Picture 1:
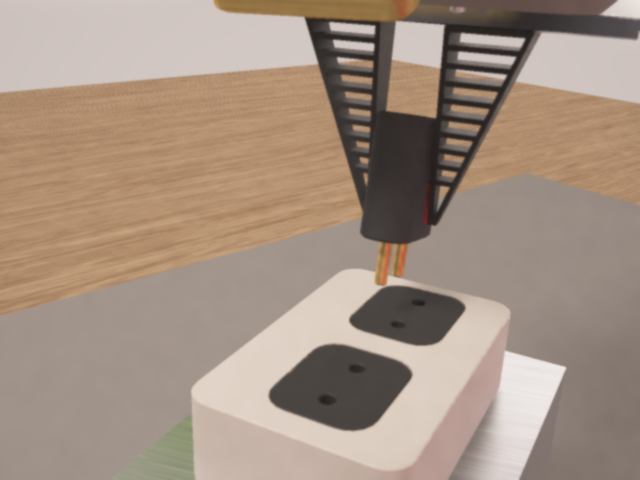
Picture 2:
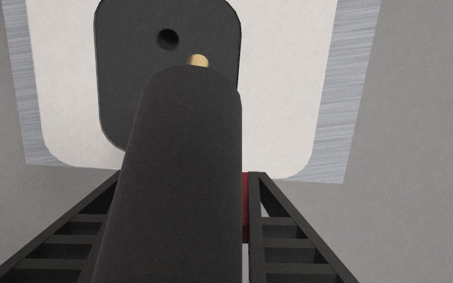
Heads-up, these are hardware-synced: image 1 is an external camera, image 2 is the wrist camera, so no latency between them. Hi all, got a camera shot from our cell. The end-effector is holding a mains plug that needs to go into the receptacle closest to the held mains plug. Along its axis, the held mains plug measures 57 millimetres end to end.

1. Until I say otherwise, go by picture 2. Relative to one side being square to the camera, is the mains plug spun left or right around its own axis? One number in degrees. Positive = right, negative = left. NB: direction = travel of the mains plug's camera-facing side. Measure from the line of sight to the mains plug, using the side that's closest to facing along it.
-7.2
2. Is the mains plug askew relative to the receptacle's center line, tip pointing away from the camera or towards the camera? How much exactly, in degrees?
13.1 deg towards
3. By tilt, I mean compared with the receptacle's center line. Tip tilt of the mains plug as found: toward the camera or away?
As found, the tip is tilted 13.1° toward the camera.
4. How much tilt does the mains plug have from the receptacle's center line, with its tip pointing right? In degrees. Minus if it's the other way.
-2.9
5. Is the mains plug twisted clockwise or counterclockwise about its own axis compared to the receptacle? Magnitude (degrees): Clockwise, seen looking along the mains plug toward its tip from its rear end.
3.6 deg counterclockwise
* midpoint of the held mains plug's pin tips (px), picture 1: (388, 280)
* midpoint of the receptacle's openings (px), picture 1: (408, 312)
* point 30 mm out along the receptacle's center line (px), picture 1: (415, 232)
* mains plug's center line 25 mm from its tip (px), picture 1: (399, 209)
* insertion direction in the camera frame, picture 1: [-0.03, 0.93, 0.37]
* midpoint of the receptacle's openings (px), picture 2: (167, 80)
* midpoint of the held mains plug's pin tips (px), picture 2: (199, 99)
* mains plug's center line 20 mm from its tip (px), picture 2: (192, 164)
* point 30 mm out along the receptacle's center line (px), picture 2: (147, 139)
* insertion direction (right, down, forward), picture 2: [0.01, -0.47, 0.88]
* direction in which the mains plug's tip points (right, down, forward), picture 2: [0.02, -0.66, 0.75]
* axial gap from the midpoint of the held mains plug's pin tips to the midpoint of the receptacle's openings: 10.5 mm
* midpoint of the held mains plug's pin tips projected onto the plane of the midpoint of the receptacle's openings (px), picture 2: (202, 82)
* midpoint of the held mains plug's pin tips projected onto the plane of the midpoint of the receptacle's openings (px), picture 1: (386, 307)
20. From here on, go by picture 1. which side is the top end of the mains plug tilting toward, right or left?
right
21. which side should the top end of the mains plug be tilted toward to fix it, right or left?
left
